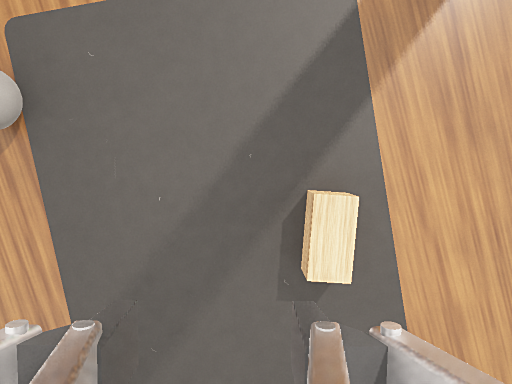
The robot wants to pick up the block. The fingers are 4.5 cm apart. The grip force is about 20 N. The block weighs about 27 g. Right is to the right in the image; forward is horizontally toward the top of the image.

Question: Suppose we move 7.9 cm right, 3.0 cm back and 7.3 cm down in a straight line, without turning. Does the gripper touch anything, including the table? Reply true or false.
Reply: false
